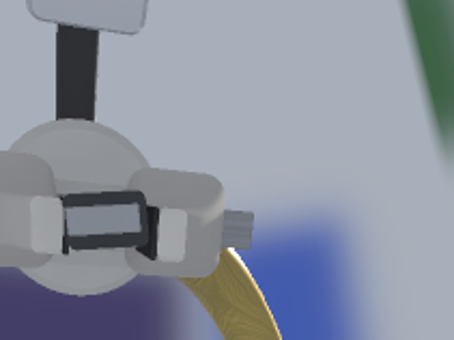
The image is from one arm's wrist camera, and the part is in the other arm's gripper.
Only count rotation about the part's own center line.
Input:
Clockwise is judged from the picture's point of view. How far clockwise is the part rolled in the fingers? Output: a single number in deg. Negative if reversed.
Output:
-7.9
